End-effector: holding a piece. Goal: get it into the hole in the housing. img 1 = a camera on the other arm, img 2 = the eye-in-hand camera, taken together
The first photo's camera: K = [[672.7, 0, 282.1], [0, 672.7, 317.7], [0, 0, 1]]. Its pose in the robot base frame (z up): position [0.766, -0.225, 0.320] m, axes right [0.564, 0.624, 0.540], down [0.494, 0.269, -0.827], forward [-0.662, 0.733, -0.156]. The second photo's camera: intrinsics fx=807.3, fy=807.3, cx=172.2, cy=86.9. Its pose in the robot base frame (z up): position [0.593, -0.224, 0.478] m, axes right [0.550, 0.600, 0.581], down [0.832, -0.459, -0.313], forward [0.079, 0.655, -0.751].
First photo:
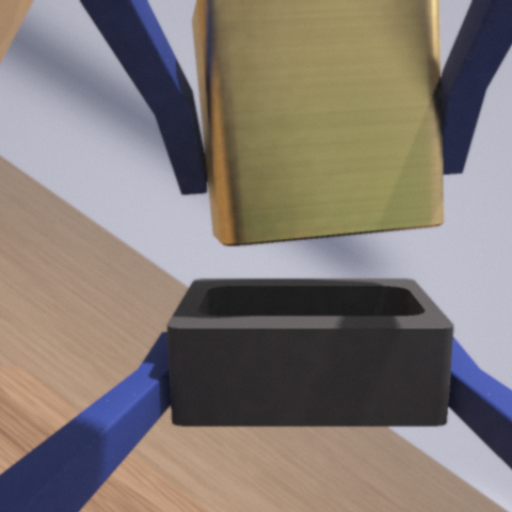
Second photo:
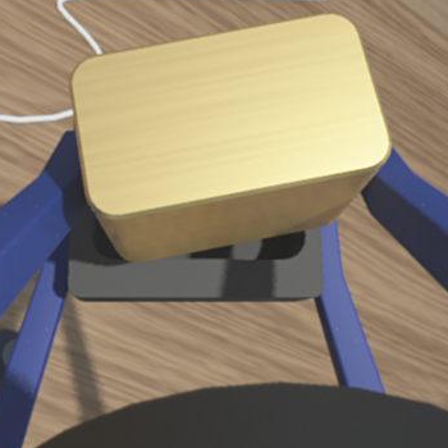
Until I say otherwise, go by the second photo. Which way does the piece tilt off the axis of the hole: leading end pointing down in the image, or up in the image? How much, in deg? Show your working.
Leading end at (219, 180)
50 mm back along its center line: (225, 123)
If it were straight, that would be at (244, 134)
The difference has a component of 11.0 px up in the image
At about 4.72 px/mm, that's 11.0 / 4.72 = 2.3 mm
Its tail end leans asin(2.3 / 50) = 3° that way, so its leading end points down in the image
Answer: Down, 3 degrees
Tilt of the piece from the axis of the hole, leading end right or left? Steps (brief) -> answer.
Leading end at (219, 180)
50 mm back along its center line: (225, 123)
If it were straight, that would be at (244, 134)
The difference has a component of 18.5 px left
At about 4.85 px/mm, that's 18.5 / 4.85 = 3.8 mm
Its tail end leans asin(3.8 / 50) = 4° that way, so its leading end points right
Answer: Right
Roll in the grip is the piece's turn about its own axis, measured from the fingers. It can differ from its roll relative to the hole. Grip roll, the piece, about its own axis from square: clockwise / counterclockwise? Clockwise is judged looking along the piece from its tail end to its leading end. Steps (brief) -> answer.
Across its leading end, its midline runs from (110, 201) to (326, 160)
Square in the fingers, that would run from (109, 181) to (329, 180)
So it's rolled about 11° counterclockwise
Answer: Counterclockwise
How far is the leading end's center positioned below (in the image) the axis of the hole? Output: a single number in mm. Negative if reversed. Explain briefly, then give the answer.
Leading end at (219, 180), hole at (198, 197)
Gap along the axis ≈ 19.3 mm
Pushed straight in, it lands at (212, 193)
Its miss has a component of 3.8 px up in the image
Scale that way ≈ 3.47 px/mm
Offset = 3.8 / 3.47 = 1.1 mm
Answer: -1.1
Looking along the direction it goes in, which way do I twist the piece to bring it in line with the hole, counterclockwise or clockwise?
Twist it 11° clockwise.
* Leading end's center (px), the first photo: (324, 231)
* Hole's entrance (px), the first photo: (309, 299)
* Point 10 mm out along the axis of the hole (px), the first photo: (310, 264)
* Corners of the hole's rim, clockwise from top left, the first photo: (209, 285), (406, 285), (430, 316), (195, 316)
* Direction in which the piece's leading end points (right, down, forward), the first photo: [0.08, 0.97, 0.22]
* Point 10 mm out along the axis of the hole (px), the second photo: (201, 191)
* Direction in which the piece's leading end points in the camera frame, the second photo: [0.03, 0.34, 0.94]
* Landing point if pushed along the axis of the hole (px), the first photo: (323, 298)
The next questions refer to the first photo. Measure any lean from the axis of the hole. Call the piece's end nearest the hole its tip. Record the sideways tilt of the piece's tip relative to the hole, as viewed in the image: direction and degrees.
Right, 5°
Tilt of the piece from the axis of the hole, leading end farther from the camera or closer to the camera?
Closer
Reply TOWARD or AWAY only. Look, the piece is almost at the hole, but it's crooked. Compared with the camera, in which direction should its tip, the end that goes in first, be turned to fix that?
AWAY
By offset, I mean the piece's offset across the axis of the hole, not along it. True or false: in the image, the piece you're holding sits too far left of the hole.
False
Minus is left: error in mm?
3.8 mm
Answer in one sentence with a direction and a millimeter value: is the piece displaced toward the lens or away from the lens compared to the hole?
It is displaced 1.3 mm away from the lens.
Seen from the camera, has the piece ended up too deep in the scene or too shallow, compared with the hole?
Too deep
